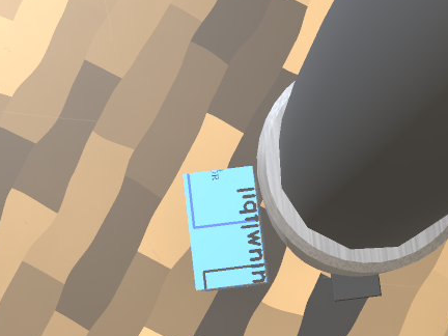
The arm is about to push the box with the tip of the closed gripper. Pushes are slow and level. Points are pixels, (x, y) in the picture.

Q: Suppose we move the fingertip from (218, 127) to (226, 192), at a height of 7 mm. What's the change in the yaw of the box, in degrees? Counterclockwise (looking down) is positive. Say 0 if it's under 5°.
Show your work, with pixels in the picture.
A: In the picture, it goes mostly down.
The center of mass is at (228, 232). Projected to the push's height, it's at (231, 235).
The push's line passes through the center of mass.
Pushing down, through the center of mass, slides it with almost no turn.
Answer: 0
